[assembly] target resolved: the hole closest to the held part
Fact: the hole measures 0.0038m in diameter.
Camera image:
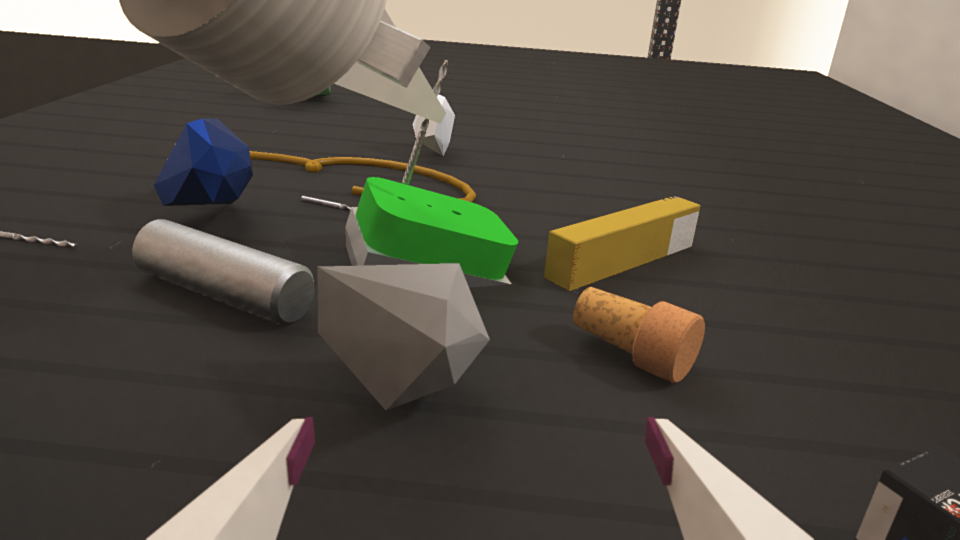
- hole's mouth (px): (401, 198)
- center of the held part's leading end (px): (405, 183)
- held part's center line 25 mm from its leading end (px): (422, 133)
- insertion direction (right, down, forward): [-0.35, 0.88, 0.33]
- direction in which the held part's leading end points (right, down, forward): [-0.34, 0.88, 0.33]
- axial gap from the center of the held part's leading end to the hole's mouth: 7.7 mm
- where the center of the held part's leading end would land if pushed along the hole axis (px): (400, 198)
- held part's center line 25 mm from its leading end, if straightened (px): (422, 133)
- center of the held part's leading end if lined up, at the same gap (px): (406, 183)
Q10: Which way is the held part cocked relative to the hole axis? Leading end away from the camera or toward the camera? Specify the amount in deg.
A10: 0.2° toward
